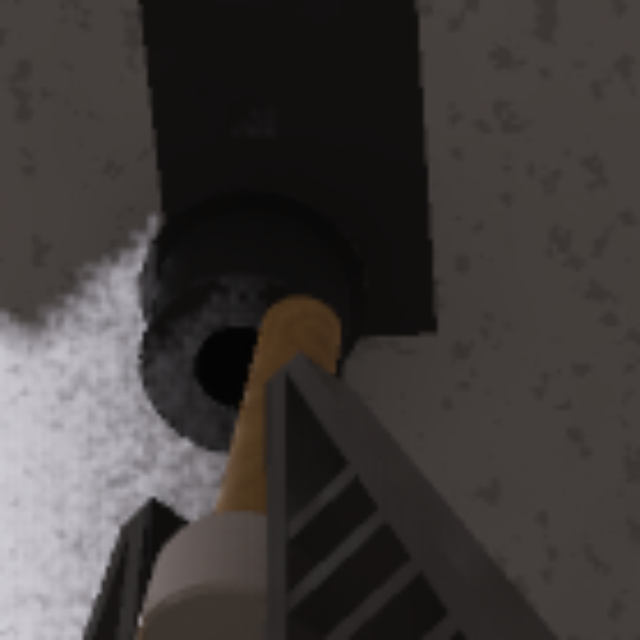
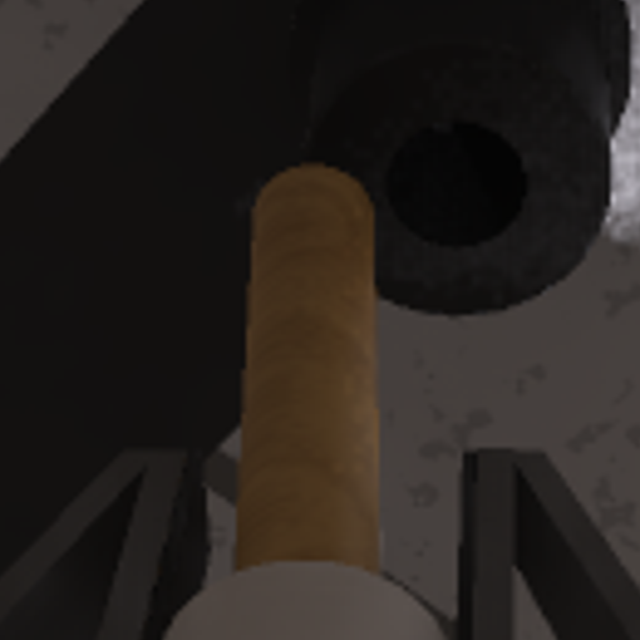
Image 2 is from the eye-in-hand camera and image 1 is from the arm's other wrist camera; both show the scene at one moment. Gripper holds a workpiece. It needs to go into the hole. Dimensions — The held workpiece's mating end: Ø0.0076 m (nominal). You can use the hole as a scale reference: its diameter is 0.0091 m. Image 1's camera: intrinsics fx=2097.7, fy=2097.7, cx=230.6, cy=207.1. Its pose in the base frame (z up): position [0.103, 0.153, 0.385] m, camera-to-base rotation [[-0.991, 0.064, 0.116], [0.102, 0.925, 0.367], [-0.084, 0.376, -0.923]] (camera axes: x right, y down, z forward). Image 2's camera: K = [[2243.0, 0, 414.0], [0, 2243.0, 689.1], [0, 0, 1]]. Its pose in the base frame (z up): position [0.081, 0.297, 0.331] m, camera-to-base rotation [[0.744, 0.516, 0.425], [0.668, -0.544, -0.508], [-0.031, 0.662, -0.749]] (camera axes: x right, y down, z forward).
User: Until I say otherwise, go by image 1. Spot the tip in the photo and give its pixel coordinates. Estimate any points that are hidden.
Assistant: (302, 327)
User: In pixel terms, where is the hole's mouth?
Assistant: (240, 368)
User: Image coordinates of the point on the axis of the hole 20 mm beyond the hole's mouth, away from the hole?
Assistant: (222, 468)
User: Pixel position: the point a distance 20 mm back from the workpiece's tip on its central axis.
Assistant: (279, 433)
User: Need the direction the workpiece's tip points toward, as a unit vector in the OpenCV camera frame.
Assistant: [0.13, -0.40, 0.91]
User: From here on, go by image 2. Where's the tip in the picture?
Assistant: (314, 211)
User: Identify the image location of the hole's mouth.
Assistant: (456, 185)
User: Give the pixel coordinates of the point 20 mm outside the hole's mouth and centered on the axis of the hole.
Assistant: (450, 356)
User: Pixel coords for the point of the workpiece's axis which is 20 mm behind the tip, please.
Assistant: (310, 392)
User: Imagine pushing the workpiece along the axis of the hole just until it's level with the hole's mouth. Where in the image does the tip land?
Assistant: (318, 180)
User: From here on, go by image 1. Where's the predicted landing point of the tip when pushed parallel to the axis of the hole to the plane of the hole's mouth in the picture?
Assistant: (304, 310)
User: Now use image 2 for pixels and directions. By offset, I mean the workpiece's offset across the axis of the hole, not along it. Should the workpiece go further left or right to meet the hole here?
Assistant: right
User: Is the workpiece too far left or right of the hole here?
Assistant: left
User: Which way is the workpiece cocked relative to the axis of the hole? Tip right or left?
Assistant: Left
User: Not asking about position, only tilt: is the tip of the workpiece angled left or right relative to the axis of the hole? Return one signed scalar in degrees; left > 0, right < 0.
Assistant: 3
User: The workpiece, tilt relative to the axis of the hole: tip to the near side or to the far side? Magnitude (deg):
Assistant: 0°
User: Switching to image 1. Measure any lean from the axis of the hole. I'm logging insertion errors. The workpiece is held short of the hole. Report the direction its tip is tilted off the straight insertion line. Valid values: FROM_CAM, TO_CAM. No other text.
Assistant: TO_CAM
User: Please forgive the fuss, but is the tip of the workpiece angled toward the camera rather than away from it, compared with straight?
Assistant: Yes
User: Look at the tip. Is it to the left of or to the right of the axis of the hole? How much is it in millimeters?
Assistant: 5 mm right
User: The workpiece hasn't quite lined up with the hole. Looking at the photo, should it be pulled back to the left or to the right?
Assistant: It should be pulled back to the left.
